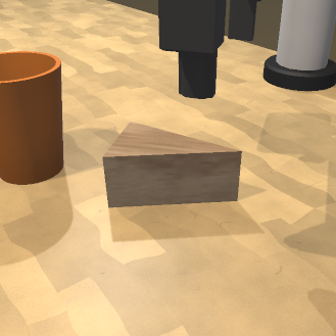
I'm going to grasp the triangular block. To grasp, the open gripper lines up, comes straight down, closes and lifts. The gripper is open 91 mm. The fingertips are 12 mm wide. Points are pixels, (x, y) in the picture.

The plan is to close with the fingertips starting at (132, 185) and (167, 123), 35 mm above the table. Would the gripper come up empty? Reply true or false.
false
